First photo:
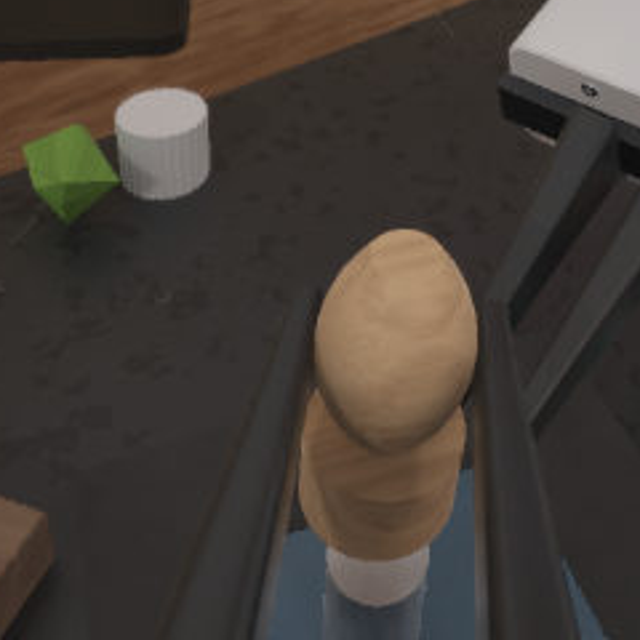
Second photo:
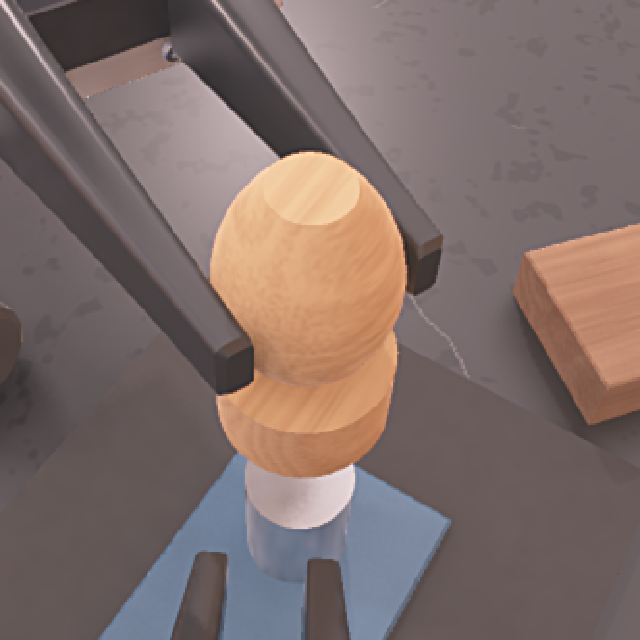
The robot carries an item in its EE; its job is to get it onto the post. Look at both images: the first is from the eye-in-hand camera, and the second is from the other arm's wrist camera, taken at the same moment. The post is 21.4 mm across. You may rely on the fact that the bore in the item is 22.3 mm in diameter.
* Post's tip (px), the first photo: [378, 551]
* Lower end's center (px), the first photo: [377, 483]
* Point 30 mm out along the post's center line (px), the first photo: [387, 457]
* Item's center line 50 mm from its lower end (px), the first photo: [403, 287]
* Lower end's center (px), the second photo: [303, 398]
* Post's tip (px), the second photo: [299, 475]
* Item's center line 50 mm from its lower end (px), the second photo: [310, 221]
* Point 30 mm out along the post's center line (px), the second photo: [304, 396]
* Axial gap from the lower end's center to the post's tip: 25 mm
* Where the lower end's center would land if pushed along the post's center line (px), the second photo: [299, 463]
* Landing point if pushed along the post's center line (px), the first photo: [370, 561]

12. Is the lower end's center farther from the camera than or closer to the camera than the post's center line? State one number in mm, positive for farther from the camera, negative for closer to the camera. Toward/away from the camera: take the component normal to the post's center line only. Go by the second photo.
3

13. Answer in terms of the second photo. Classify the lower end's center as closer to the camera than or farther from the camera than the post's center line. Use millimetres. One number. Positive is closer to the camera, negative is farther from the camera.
-3

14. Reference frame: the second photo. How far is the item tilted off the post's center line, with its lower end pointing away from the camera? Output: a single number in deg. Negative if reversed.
2

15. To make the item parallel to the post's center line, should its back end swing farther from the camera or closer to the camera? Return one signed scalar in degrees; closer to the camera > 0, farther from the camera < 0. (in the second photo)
-2

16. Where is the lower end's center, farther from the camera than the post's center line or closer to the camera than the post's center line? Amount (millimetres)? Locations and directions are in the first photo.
Closer, 2 mm

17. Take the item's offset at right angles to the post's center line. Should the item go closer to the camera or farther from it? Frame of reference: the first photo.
Farther
